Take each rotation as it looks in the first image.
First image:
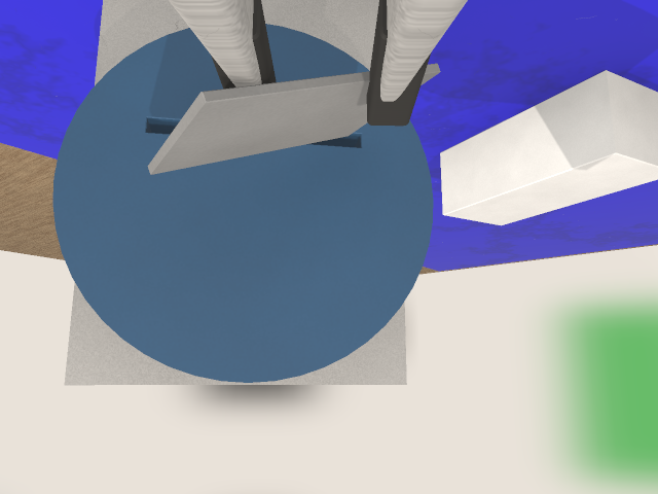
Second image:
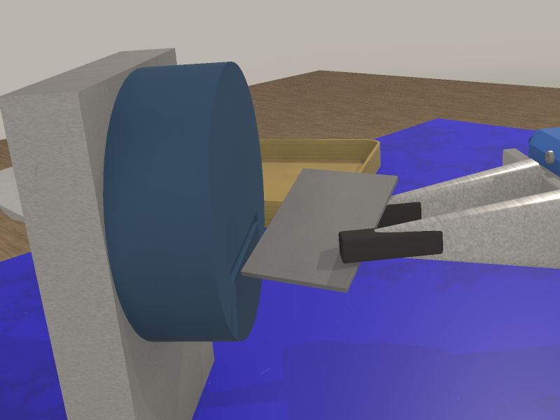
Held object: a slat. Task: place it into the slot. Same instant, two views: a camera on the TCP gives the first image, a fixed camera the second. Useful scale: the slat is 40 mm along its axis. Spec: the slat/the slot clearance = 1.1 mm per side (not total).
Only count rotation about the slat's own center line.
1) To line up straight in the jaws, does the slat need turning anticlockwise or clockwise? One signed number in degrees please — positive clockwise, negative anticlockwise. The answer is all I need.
22

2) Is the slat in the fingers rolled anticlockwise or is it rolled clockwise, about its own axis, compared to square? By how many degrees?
22 deg anticlockwise
